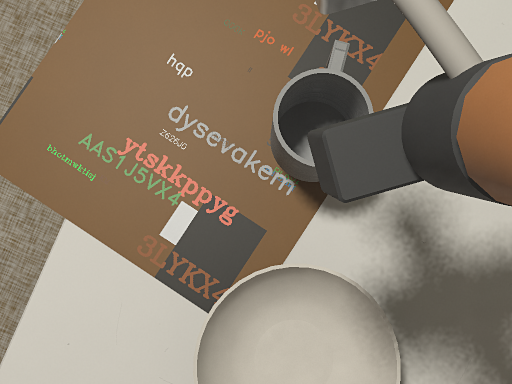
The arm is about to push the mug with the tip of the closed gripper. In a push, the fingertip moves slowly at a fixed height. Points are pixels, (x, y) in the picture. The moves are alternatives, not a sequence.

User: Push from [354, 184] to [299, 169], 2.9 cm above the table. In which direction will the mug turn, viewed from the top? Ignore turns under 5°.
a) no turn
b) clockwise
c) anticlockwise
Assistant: b

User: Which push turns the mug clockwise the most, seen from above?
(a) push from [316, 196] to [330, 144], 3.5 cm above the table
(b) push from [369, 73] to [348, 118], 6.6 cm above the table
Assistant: (b)
